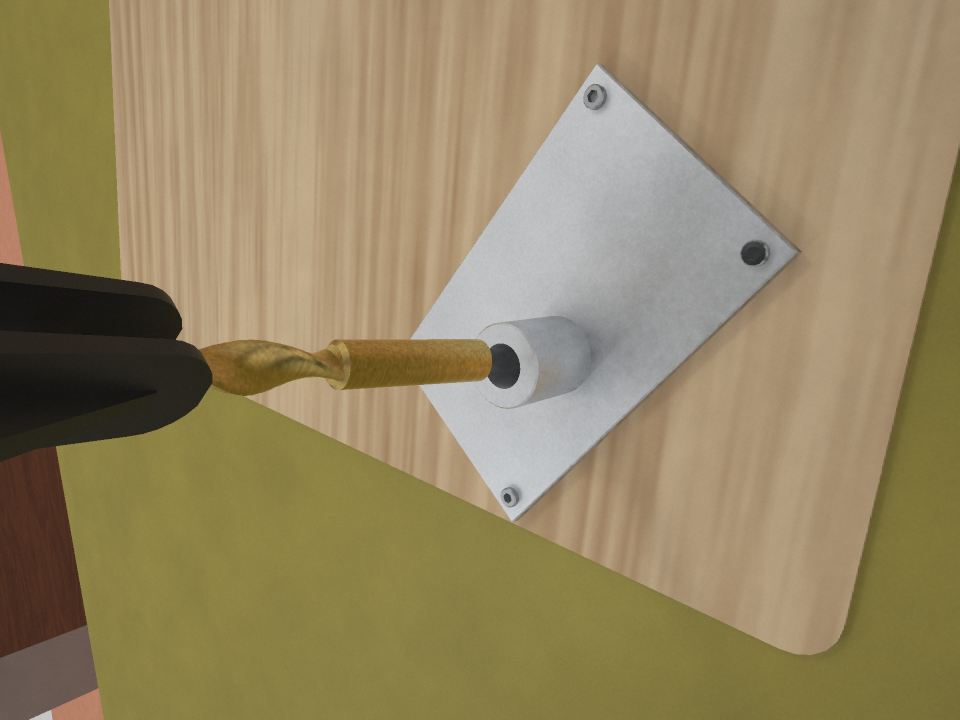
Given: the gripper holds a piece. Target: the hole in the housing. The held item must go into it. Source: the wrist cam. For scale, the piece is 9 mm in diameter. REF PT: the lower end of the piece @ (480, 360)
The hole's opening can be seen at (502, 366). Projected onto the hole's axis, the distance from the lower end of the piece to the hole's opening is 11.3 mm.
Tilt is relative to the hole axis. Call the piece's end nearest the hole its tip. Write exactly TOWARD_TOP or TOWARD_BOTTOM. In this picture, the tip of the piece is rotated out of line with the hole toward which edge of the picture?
TOWARD_BOTTOM
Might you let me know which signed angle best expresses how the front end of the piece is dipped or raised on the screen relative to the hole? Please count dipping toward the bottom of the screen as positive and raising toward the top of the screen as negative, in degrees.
+6°
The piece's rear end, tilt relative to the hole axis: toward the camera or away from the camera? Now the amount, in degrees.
away, 4°
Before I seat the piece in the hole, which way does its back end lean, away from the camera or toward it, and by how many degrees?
Away from the camera, by 4 degrees.
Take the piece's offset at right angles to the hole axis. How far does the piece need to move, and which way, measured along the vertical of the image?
2 mm toward the bottom
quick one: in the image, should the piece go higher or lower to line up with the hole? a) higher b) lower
b
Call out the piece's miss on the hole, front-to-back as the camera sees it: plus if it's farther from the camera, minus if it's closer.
-4 mm
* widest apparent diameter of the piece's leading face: 34 px
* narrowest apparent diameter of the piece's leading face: 23 px
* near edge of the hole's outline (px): (519, 362)
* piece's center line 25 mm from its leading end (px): (383, 363)
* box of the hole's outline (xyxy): [484, 343, 520, 388]
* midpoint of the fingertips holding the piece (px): (185, 359)
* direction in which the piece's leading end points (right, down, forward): [0.72, -0.02, 0.69]
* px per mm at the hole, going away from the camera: 3.3
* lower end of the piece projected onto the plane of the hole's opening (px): (513, 354)
